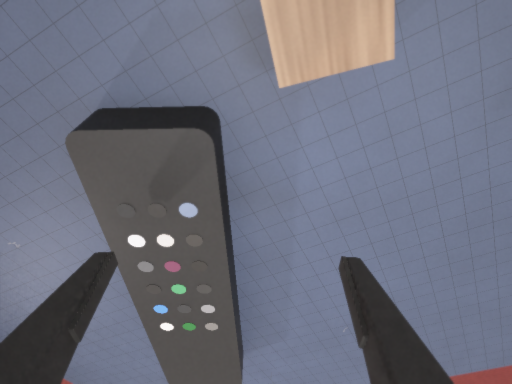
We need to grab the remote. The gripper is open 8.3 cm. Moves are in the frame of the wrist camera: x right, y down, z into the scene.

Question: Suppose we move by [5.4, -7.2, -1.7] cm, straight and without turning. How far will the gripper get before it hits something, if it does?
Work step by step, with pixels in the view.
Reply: Path of the gripper's tip: [228, 259] to [392, 43]
Height above the table: 3.3 cm to 0.3 cm
After 4.1 cm, a finger hits the remote at [171, 160].
Answer: About 4.1 cm

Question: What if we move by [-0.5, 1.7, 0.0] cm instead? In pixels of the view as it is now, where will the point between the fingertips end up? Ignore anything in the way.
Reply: [213, 304]
